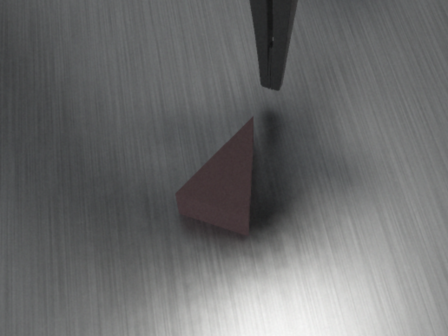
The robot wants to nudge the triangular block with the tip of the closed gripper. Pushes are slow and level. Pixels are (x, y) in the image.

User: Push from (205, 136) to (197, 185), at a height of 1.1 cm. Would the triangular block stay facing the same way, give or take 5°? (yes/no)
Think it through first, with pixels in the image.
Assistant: In the image, it goes mostly down.
The center of mass is at (226, 184).
The push's line passes left of the center of mass.
Pushing down, left of the center of mass, turns it counterclockwise.
Answer: no
